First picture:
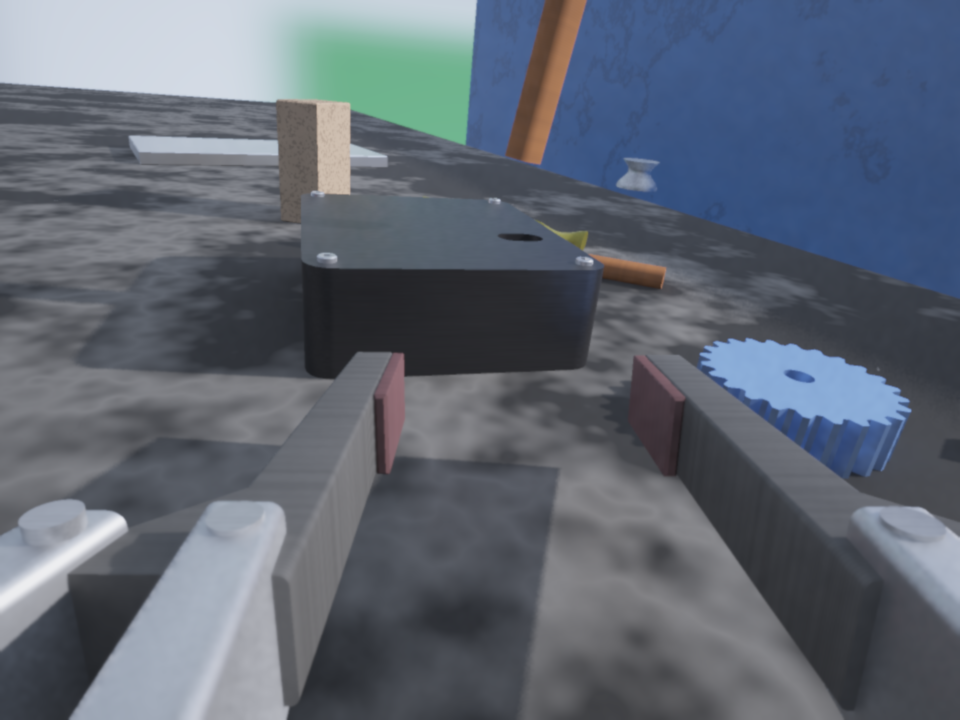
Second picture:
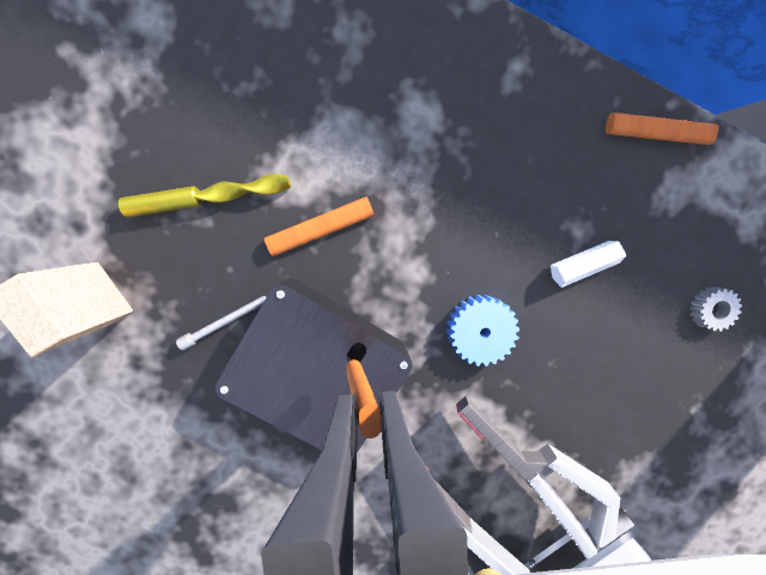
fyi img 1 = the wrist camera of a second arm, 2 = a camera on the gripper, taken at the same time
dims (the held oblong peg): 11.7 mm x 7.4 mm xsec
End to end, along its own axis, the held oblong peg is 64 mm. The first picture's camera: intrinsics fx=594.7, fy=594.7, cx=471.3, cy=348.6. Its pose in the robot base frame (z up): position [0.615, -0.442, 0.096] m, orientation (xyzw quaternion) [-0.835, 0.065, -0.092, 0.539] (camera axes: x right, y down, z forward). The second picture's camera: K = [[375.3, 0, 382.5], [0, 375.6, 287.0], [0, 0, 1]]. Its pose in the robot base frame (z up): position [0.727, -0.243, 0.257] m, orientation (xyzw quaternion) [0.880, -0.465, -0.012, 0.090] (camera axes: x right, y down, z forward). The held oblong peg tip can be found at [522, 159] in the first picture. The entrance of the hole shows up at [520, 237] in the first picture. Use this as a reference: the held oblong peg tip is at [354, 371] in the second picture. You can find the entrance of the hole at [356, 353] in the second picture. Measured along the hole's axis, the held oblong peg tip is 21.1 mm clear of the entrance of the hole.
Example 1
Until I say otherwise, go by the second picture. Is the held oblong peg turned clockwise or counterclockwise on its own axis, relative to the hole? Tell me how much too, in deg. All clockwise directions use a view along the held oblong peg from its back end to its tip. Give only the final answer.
Counterclockwise, 35°

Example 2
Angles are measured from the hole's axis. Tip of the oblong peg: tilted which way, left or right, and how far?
5° to the left

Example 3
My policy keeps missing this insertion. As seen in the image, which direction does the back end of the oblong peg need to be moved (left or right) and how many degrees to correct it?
Left, 5 degrees

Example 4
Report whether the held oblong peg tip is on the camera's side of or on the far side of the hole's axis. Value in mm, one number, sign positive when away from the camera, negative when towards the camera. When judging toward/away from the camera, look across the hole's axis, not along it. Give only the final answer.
2

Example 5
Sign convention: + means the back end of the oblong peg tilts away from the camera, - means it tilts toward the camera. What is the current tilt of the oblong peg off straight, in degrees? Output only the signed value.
-8

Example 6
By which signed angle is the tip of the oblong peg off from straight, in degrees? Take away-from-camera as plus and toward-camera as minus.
+8°
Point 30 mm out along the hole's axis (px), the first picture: [533, 125]
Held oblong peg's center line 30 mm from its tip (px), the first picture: [555, 38]
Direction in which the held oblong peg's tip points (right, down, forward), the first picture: [-0.24, 0.90, 0.37]
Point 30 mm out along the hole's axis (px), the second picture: [355, 375]
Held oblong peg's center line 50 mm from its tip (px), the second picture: [365, 406]
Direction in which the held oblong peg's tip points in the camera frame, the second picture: [-0.16, -0.04, 0.99]
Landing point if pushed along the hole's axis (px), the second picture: [354, 356]
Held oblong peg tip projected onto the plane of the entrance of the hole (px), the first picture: [513, 237]

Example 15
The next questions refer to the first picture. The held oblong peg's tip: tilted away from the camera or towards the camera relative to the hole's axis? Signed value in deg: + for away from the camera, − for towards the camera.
-2
